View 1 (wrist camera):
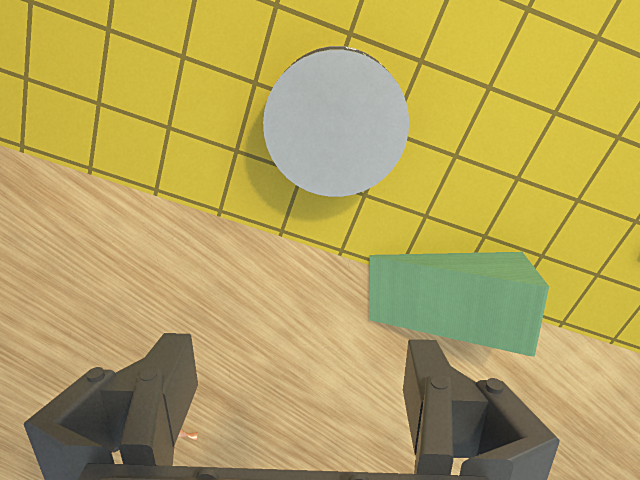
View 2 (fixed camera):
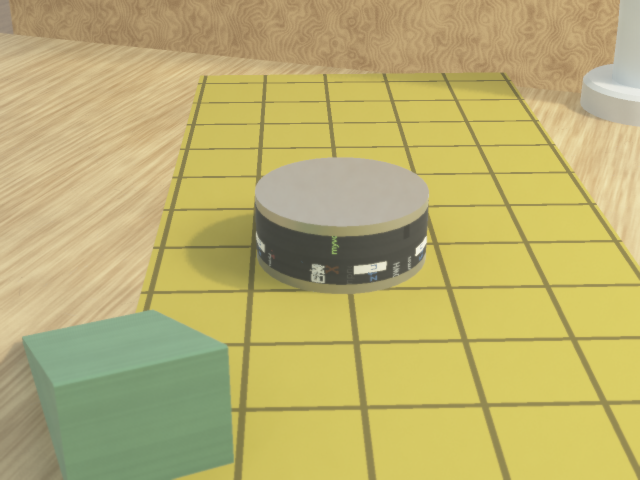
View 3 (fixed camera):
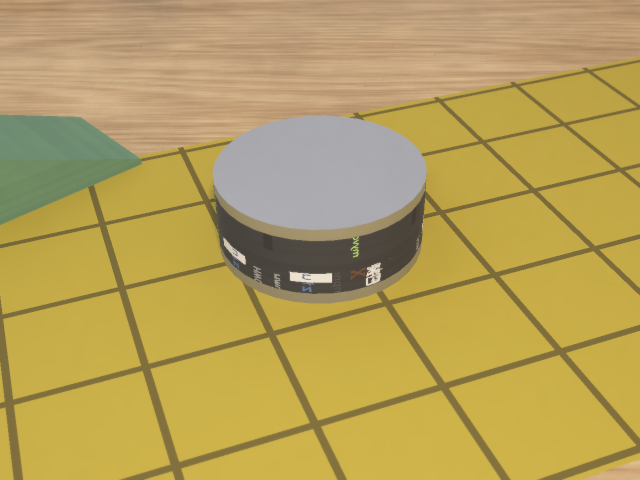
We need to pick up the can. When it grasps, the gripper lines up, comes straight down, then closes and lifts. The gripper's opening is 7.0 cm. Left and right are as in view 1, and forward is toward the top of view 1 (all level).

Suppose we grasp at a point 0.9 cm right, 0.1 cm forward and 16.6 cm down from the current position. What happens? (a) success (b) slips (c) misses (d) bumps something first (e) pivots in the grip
b
